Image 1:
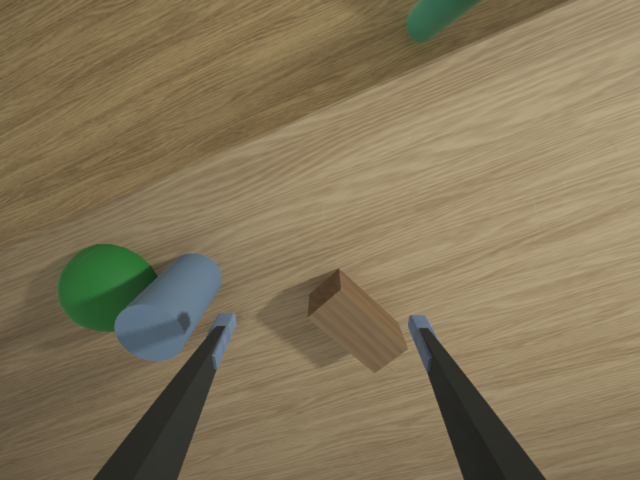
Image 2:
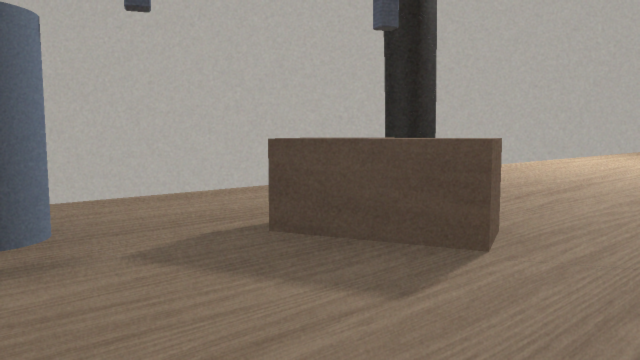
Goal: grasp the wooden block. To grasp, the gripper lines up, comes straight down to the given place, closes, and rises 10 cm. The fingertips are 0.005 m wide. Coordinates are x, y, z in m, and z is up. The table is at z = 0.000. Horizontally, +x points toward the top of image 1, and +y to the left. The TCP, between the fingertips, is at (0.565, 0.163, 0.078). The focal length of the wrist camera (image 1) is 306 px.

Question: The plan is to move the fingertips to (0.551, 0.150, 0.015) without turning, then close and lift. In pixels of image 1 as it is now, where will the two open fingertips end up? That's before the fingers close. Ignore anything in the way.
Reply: (279, 283) and (402, 285)

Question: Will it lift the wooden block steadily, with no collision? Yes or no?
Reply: No
